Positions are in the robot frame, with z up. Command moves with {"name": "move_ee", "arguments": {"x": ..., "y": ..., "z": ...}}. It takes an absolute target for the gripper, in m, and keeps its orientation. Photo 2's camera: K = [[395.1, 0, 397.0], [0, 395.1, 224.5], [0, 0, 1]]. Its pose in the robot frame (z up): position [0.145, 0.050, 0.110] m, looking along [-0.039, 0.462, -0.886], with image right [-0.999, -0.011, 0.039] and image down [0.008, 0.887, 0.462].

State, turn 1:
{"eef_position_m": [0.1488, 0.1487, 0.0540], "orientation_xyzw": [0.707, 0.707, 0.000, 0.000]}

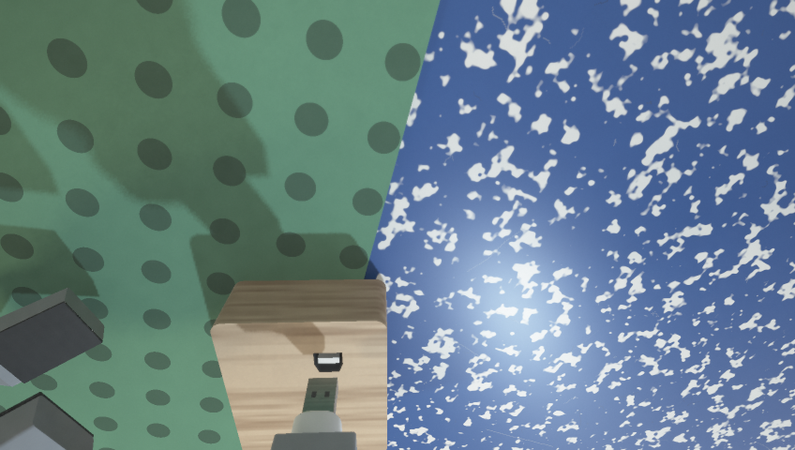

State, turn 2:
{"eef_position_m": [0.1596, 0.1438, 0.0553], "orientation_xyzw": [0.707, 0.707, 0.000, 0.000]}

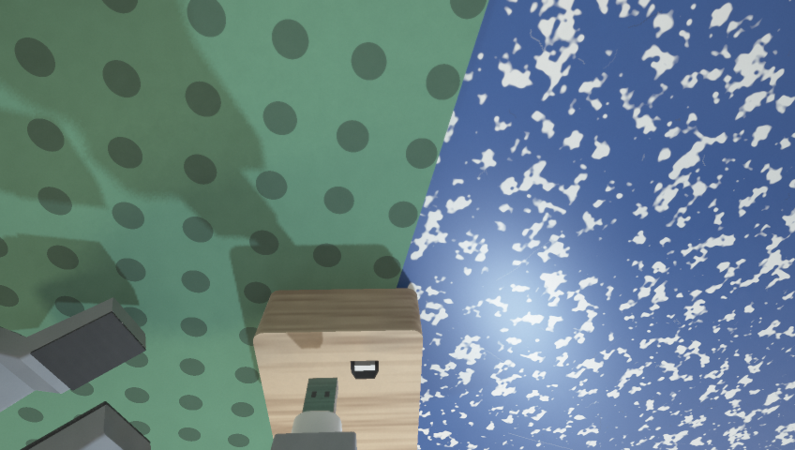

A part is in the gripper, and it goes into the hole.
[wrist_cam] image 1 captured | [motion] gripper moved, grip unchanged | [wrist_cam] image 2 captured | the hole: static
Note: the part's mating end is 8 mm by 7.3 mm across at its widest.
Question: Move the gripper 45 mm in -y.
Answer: {"name": "move_ee", "arguments": {"x": 0.1596, "y": 0.0988, "z": 0.0553}}
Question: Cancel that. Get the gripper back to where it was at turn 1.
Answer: {"name": "move_ee", "arguments": {"x": 0.1488, "y": 0.1487, "z": 0.0540}}
